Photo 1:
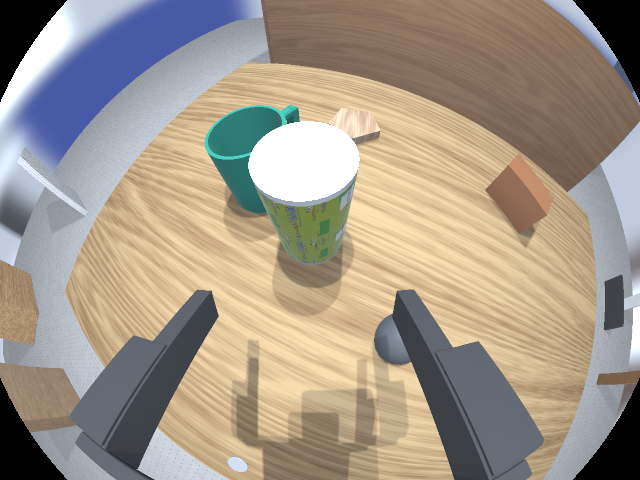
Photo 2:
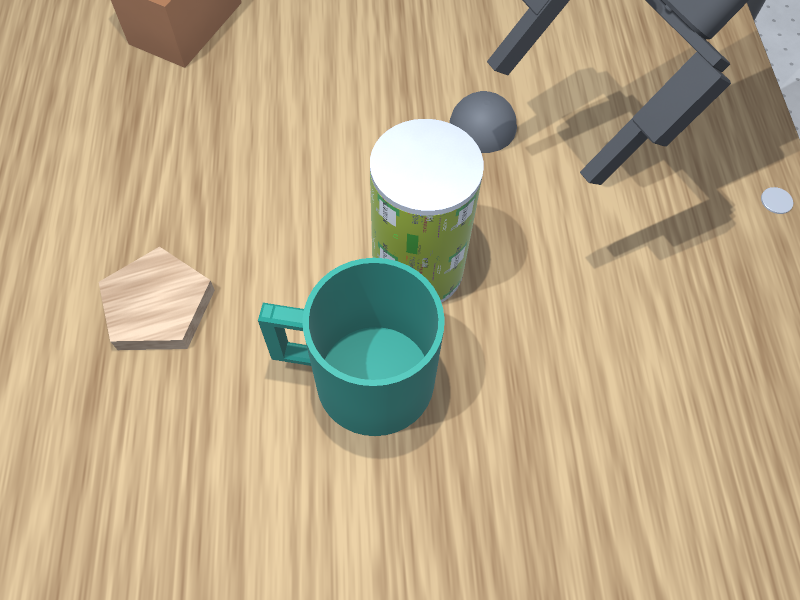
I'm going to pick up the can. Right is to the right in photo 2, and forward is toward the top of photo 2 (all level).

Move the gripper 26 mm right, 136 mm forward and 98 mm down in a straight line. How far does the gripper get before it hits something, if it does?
All the way
